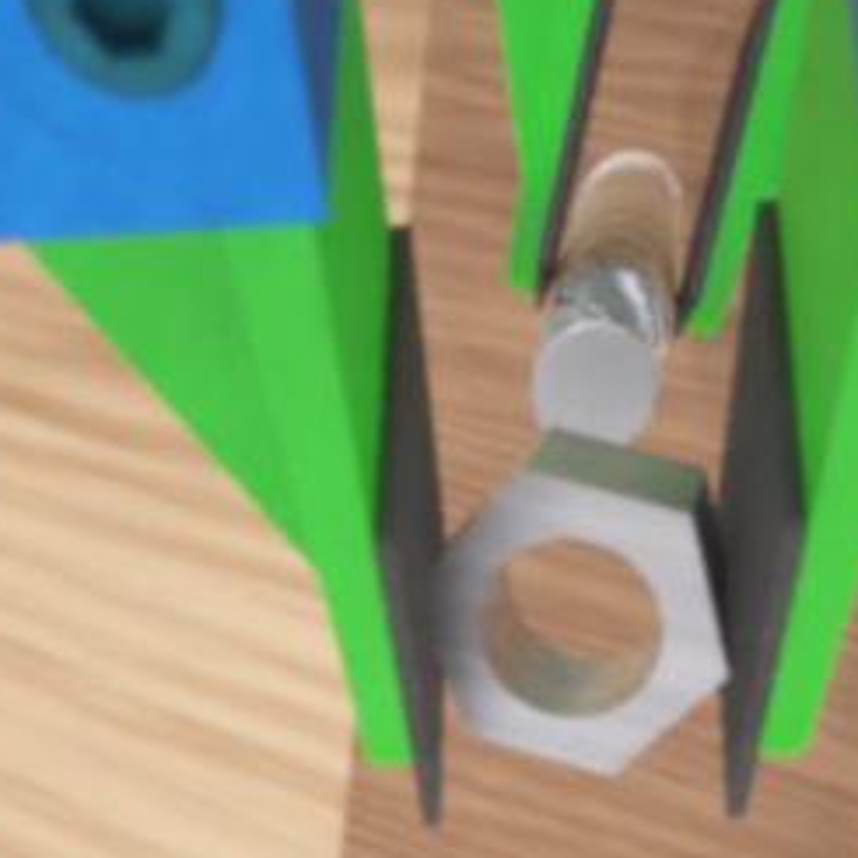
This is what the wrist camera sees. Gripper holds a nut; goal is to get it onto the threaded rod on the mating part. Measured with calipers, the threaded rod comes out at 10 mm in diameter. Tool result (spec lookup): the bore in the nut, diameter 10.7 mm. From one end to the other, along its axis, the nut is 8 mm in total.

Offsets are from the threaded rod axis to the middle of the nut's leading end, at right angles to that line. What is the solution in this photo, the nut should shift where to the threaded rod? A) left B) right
A

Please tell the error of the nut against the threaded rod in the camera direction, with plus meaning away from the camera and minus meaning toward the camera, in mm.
+3 mm

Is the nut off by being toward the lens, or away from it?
Away from the lens, 3 mm.

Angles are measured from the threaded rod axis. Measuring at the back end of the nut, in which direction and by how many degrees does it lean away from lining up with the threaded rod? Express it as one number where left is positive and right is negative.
+6°

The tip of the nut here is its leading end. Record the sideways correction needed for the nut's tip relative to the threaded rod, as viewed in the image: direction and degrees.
Left, 6°

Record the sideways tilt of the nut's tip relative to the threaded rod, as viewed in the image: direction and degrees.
Right, 6°
